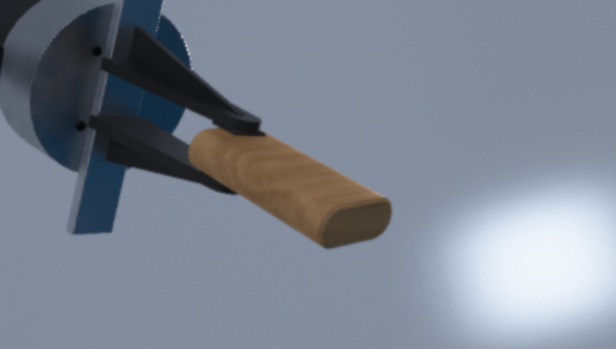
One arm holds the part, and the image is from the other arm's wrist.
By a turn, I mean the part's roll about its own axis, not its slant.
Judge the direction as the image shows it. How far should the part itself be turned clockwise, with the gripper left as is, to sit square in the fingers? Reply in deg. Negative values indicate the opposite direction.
6

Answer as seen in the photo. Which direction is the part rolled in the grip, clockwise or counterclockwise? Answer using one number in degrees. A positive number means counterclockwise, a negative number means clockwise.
6

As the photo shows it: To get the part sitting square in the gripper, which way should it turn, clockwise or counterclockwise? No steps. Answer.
Clockwise
